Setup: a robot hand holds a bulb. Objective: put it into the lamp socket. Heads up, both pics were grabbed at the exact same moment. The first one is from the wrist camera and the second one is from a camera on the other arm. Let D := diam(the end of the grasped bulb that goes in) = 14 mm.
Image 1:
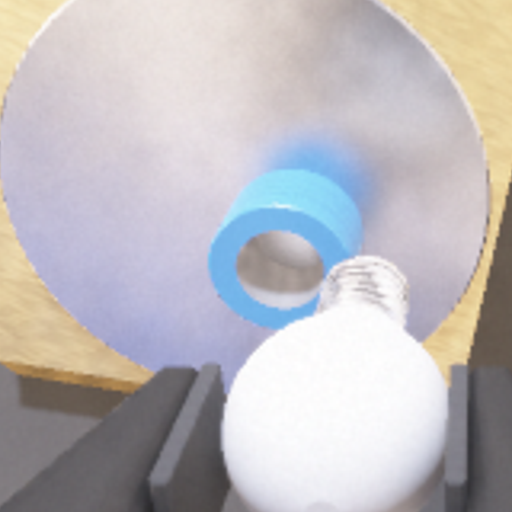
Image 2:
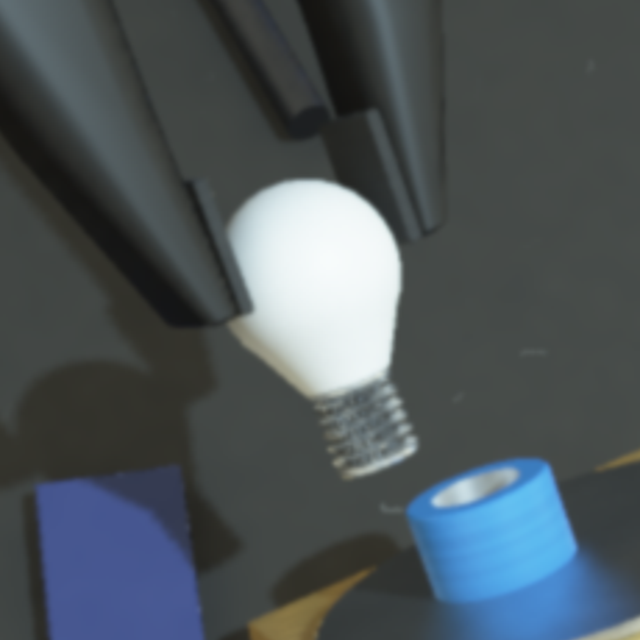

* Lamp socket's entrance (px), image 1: [280, 270]
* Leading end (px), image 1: [367, 291]
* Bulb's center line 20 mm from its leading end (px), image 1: [351, 372]
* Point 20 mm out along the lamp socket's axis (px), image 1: [253, 336]
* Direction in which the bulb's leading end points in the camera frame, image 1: [0.00, -0.46, 0.89]
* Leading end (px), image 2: [379, 461]
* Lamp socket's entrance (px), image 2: [476, 487]
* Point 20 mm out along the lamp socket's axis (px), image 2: [435, 374]
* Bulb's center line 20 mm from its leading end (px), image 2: [333, 342]
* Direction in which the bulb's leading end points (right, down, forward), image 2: [0.35, 0.90, 0.25]
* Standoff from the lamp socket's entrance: 11.8 mm
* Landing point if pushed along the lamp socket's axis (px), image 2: [404, 529]
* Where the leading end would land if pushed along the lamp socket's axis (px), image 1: [375, 255]
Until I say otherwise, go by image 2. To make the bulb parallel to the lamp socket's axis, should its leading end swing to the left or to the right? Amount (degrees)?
1.1 degrees left
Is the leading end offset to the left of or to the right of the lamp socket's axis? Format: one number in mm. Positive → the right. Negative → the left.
-13.2
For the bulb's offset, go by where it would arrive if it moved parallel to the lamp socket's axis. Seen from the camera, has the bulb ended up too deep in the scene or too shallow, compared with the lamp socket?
Too shallow
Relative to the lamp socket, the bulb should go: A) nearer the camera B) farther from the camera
B
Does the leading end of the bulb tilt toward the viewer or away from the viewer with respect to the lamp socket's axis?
Toward
